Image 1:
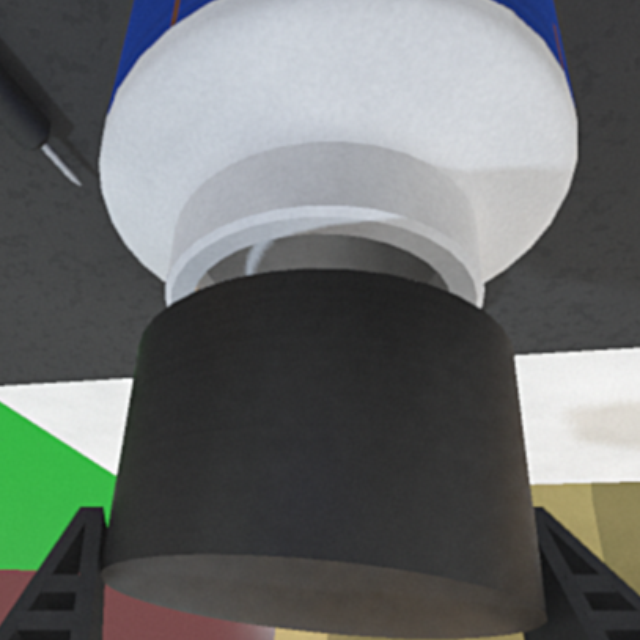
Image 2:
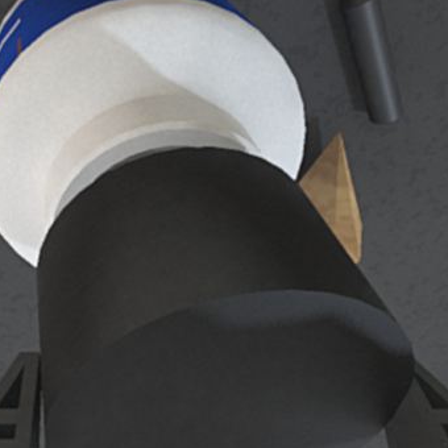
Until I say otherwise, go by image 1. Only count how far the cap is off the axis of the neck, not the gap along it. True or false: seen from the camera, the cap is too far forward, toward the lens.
True

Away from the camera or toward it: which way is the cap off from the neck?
toward
